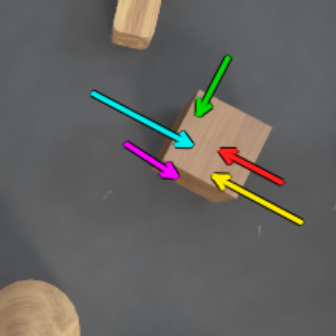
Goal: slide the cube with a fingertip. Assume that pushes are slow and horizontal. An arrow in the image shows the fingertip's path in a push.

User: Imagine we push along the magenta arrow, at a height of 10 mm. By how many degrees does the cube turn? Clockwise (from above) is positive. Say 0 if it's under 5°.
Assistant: -17
